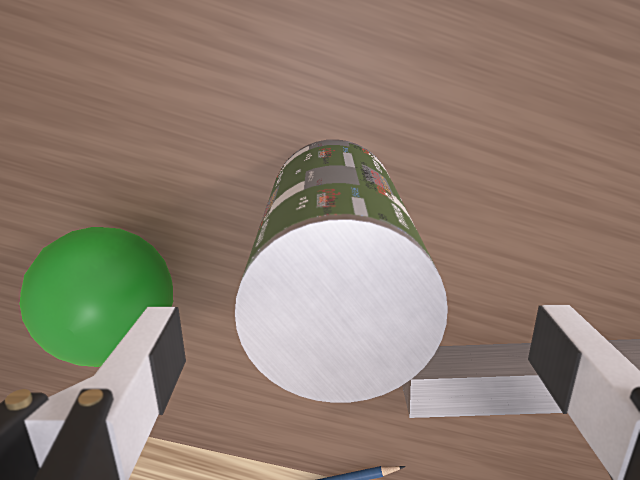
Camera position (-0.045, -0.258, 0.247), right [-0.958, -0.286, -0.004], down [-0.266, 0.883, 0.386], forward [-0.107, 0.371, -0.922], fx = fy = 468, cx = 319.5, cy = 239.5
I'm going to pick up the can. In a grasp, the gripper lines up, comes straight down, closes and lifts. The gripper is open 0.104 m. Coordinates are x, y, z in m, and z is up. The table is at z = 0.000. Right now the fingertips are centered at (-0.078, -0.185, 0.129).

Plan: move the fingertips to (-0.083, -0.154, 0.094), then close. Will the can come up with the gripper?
No
